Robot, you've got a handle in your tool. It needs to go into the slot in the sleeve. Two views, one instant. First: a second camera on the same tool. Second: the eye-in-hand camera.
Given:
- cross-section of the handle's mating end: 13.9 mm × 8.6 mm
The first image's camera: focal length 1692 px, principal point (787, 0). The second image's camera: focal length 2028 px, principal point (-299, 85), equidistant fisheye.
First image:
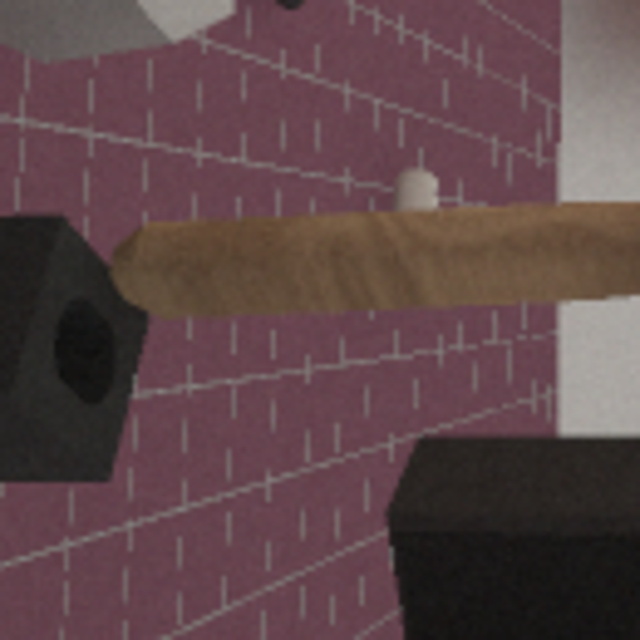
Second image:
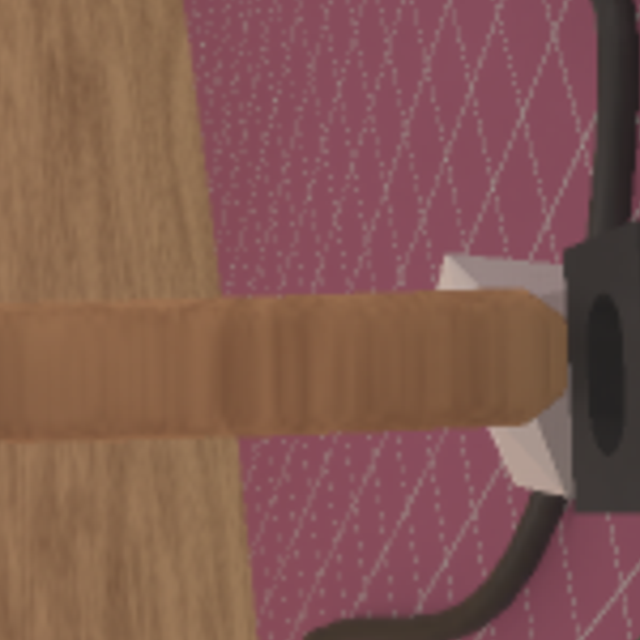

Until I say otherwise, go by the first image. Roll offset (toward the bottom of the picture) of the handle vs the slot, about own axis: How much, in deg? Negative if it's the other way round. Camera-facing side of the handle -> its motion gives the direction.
-7.0
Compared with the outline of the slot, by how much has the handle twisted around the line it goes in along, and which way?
Clockwise, 7.0°.
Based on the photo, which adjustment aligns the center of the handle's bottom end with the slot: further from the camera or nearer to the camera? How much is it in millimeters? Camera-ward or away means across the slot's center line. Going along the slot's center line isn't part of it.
nearer, 7.2 mm
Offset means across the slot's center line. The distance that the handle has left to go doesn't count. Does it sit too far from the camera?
Yes.
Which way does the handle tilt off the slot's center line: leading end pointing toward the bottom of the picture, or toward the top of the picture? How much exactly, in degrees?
down, 1.6°
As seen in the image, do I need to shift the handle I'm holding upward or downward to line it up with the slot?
downward
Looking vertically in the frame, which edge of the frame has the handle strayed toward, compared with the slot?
The top edge
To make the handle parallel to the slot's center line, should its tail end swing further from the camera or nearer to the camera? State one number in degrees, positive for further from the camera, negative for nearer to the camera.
-0.9
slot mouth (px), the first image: (86, 351)
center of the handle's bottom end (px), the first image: (124, 272)
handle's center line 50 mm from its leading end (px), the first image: (537, 254)
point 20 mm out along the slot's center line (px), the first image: (257, 349)
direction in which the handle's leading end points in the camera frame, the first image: [-1.00, 0.05, 0.04]
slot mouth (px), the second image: (605, 374)
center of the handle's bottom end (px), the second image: (560, 354)
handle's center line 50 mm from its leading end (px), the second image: (73, 371)
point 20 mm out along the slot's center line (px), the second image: (408, 383)
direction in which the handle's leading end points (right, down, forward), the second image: [0.99, -0.02, -0.12]
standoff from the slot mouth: 0.6 mm
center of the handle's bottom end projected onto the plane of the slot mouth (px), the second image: (566, 354)
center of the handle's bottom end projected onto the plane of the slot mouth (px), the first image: (119, 272)
